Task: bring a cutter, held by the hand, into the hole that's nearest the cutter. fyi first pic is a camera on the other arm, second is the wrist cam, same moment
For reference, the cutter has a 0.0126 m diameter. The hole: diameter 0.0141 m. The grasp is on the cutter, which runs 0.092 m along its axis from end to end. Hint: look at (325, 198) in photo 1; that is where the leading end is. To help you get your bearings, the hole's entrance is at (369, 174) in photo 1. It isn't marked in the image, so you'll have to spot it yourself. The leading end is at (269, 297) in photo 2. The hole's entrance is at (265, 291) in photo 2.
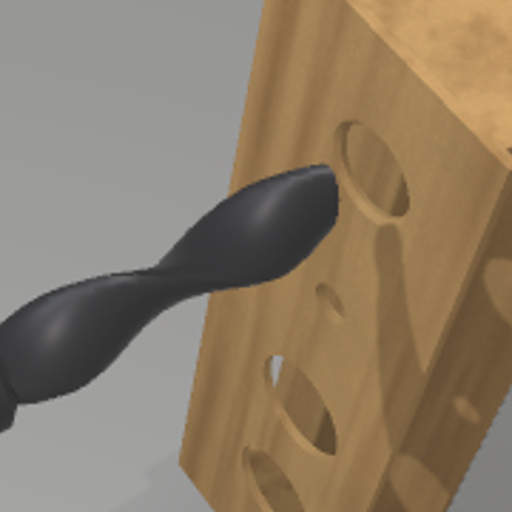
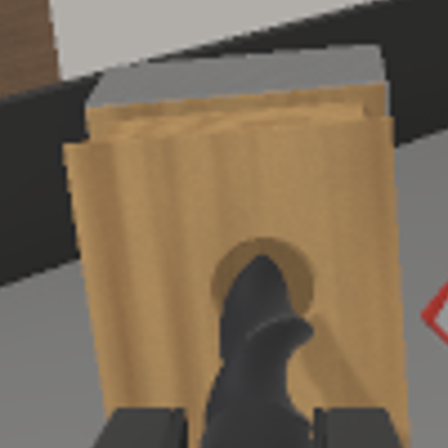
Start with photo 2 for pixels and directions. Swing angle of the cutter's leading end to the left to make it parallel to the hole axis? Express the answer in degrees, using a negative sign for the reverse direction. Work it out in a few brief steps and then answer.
Leading end at (269, 297)
50 mm back along its center line: (257, 446)
If it were straight, that would be at (257, 446)
The difference has a component of 0.0 px to the left
At about 9.14 px/mm, that's 0.0 / 9.14 = 0.0 mm
Its back end leans asin(0.0 / 50) = 0° that way
So: 0

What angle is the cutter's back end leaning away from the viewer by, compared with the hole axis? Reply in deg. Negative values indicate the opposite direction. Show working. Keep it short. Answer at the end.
If it were straight, the cutter would be seen about 19° from end-on
It's seen about 19° from end-on
Its back end leans 19 - 19 = 0°
So: 0

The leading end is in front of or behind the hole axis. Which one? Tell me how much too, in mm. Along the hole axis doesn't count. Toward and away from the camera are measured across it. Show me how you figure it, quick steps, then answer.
Photo 2: leading end at (269, 297), hole at (265, 291)
Photo 1: leading end at (325, 198), hole at (369, 174)
Let g be the gap along the axis, d the offset away from photo 2's camera, and s the offset to the right in photo 2
s ≈ 0.6 mm
In photo 2 it looks 0.8 mm out along the axis: 0.32 g + 0.95 d = 0.8
In photo 1 it looks 6.5 mm out along the axis: 0.87 g + 0.47 d - 0.13 s = 6.5
Solving: g = 8.7 mm, d = -2.1 mm
So: 2.1 mm in front

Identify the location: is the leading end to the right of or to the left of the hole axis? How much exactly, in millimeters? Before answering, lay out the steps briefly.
Leading end at (269, 297), hole at (265, 291)
Gap along the axis ≈ 8.6 mm
Pushed straight in, it lands at (270, 277)
Its miss has a component of 3.9 px to the right
Scale that way ≈ 6.95 px/mm
Offset = 3.9 / 6.95 = 0.6 mm
So: 0.6 mm right
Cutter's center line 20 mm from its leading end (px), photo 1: (200, 266)
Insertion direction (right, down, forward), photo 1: [0.84, -0.46, 0.28]
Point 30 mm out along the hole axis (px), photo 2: (259, 367)
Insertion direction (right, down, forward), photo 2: [0.00, -0.47, 0.88]
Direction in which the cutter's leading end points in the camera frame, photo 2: [0.00, -0.47, 0.88]
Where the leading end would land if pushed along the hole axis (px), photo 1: (377, 170)

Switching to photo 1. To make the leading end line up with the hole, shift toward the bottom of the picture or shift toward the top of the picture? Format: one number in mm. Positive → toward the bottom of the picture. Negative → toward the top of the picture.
0.1

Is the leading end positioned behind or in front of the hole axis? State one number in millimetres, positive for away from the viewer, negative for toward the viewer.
-2.2

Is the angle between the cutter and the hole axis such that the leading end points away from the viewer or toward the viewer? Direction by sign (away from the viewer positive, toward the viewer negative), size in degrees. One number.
0
